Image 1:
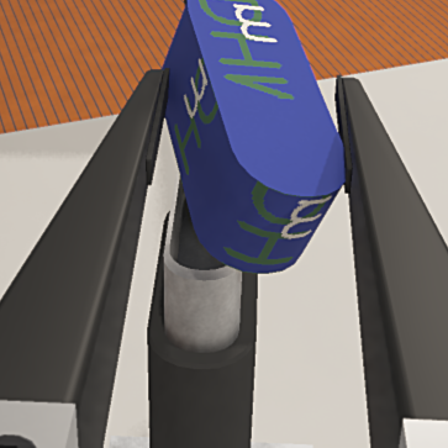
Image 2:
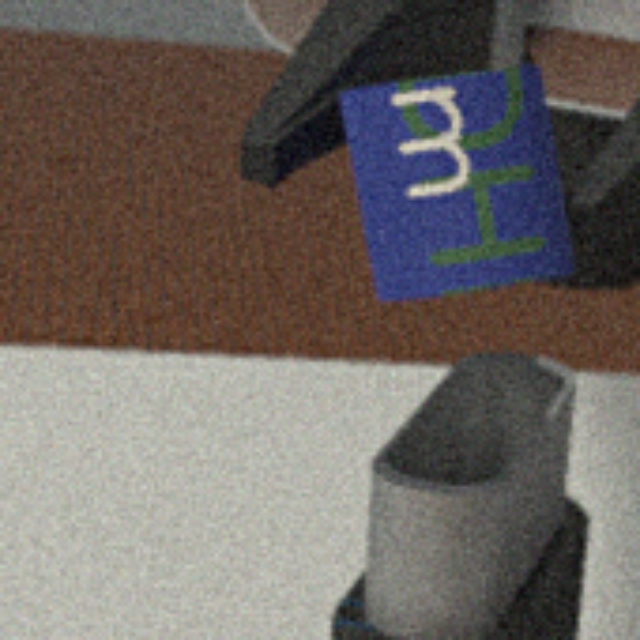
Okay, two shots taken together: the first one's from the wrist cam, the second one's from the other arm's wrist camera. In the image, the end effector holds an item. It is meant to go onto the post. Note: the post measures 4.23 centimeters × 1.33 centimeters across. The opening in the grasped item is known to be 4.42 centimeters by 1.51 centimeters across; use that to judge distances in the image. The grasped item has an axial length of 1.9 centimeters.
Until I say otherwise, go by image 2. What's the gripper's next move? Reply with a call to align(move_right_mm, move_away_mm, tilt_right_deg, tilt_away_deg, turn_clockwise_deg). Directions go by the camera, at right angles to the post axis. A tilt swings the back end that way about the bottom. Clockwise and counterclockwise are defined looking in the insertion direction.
align(2.1, -5.3, 14, -15, 19)
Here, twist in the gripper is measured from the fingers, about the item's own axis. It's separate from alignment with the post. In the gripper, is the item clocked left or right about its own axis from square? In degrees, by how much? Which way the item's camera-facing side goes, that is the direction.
17° right
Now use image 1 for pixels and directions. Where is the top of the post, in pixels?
(208, 202)
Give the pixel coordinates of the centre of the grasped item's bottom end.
(226, 158)
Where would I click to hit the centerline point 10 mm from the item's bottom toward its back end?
(245, 118)
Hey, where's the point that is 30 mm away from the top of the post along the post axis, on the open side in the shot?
(210, 57)
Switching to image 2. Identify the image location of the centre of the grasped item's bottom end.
(470, 278)
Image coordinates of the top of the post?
(480, 417)
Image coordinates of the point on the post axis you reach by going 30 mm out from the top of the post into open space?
(502, 128)
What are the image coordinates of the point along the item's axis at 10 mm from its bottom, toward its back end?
(452, 178)
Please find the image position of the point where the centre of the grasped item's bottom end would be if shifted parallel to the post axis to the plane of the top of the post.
(461, 397)
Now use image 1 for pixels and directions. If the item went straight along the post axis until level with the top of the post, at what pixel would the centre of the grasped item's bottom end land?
(225, 218)
